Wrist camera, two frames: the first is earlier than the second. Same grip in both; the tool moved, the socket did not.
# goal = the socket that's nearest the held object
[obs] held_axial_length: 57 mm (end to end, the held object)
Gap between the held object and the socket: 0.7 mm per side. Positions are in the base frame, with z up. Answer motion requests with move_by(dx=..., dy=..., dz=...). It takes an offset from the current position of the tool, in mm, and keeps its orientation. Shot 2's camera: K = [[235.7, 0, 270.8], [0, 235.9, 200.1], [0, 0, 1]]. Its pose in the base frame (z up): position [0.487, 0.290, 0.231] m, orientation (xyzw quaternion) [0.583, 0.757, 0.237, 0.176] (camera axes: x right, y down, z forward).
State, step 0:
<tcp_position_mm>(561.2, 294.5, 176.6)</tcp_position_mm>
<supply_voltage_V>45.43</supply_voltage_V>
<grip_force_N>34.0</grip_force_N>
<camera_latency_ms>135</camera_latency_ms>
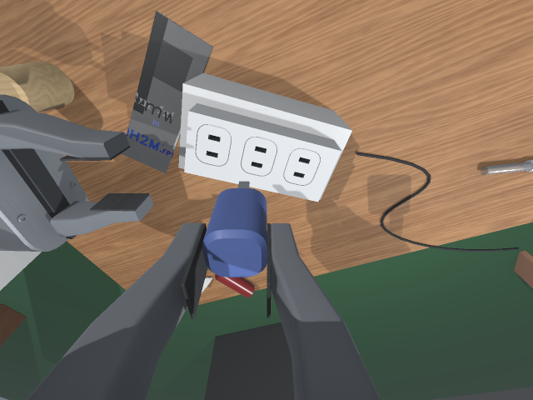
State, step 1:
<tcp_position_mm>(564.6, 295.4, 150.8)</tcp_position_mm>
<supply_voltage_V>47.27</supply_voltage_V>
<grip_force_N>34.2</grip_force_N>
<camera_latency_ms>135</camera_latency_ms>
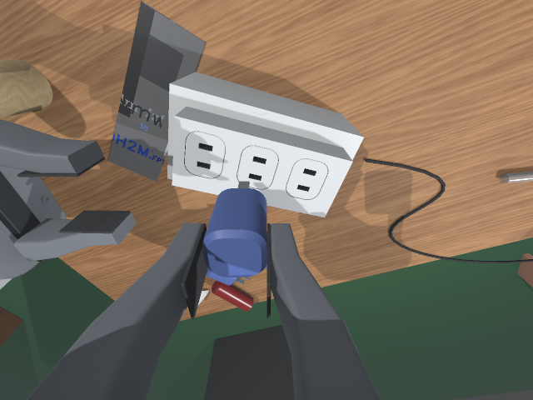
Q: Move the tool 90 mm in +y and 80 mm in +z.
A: move_by(dx=0.0, dy=90.0, dz=80.0)
